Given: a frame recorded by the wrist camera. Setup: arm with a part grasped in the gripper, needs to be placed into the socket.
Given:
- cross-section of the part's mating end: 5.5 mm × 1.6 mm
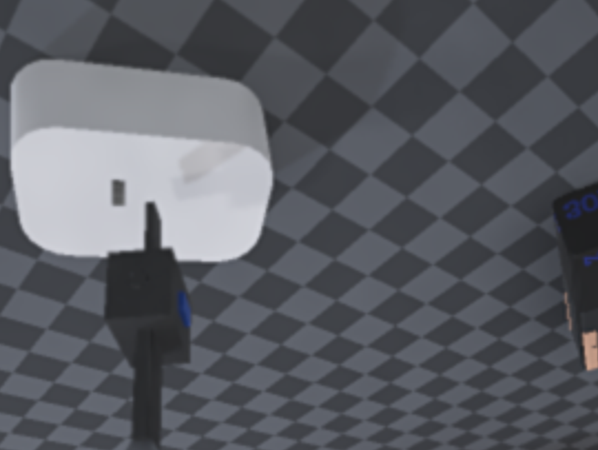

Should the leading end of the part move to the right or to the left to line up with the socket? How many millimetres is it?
6.0 mm left

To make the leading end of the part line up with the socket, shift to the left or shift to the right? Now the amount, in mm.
6.0 mm left

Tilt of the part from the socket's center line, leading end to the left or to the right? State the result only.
Right

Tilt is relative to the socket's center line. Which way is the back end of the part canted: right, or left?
It's canted left.

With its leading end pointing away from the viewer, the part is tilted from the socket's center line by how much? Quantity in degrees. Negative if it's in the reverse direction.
-1

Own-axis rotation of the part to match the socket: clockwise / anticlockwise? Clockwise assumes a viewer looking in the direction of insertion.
Clockwise
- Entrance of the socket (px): (118, 193)
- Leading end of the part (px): (154, 212)
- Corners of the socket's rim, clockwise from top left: (111, 179), (125, 180), (125, 206), (111, 205)
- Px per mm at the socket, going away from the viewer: 4.3
